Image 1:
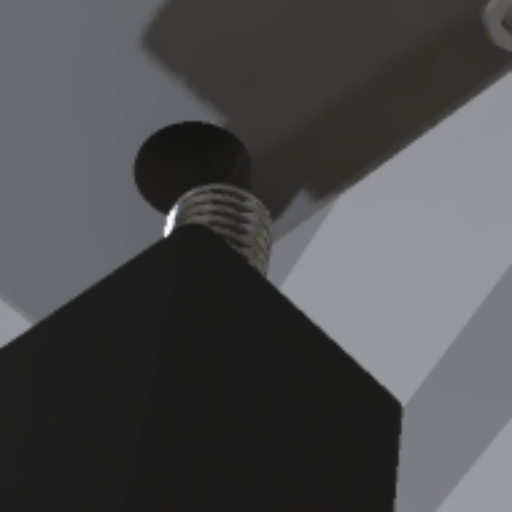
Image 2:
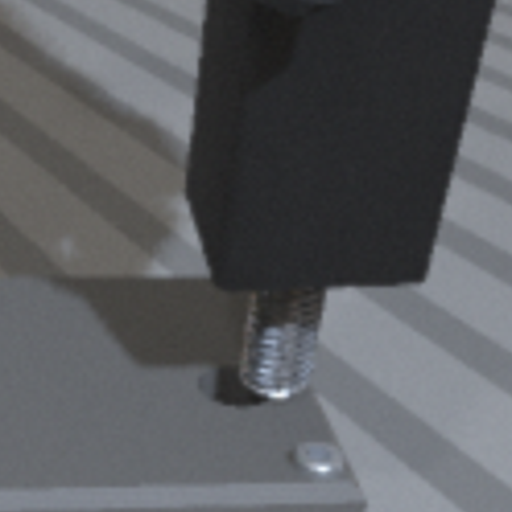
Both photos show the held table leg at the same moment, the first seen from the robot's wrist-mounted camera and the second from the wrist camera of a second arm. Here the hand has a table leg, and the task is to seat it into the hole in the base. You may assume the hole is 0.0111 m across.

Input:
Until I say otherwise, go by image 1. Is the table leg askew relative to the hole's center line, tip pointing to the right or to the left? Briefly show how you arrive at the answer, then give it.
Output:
Tip at (221, 223)
30 mm back along its center line: (178, 451)
If it were straight, that would be at (215, 441)
The difference has a component of 36.2 px to the left
At about 12.58 px/mm, that's 36.2 / 12.58 = 2.9 mm
Its back end leans asin(2.9 / 30) = 6° that way, so its tip points to the right
Final answer: Right
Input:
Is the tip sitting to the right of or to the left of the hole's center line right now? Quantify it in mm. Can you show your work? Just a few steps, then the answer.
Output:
Tip at (221, 223), hole at (193, 172)
Gap along the axis ≈ 2.0 mm
Pushed straight in, it lands at (221, 210)
Its miss has a component of 29.8 px to the right
Scale that way ≈ 10.76 px/mm
Offset = 29.8 / 10.76 = 2.8 mm
Final answer: 2.8 mm right
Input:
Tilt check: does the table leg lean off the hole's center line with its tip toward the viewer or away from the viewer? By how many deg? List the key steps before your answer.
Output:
If it were straight, the table leg would be seen about 35° from end-on
It's seen about 38° from end-on
Its back end leans 38 - 35 = 3° away from the viewer, so its tip points toward the viewer
Final answer: 3° toward
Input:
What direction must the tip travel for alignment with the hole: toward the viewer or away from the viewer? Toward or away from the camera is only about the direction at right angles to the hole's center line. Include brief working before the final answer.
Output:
Image 1: tip at (221, 223), hole at (193, 172)
Image 2: tip at (273, 377), hole at (236, 386)
Let g be the gap along the axis, d the offset away from image 1's camera, and s the offset to the right in image 1
s ≈ 2.8 mm
In image 1 it looks 4.6 mm out along the axis: 0.55 g + 0.83 d - 0.01 s = 4.6
In image 2 it looks 1.9 mm out along the axis: 0.86 g - 0.25 d + 0.44 s = 1.9
Solving: g = 2.0 mm, d = 4.2 mm
Final answer: Toward
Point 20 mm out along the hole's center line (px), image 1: (186, 304)
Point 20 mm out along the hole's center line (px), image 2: (255, 254)
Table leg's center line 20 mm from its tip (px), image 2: (296, 250)
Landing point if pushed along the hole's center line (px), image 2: (271, 389)
